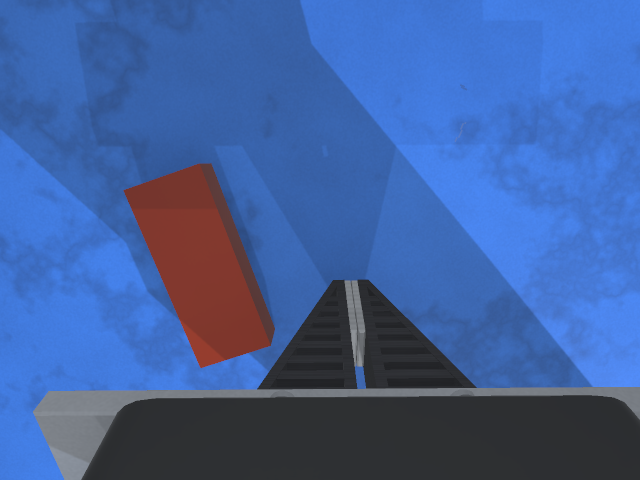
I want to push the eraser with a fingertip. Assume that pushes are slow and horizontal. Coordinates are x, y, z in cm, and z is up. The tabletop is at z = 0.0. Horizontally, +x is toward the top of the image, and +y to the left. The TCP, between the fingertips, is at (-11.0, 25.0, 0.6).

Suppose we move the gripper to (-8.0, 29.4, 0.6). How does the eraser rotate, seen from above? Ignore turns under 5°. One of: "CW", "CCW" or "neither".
CCW

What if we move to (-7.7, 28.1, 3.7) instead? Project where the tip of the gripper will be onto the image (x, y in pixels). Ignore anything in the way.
(228, 201)

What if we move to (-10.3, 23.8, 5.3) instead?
(429, 340)

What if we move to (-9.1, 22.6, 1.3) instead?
(436, 244)
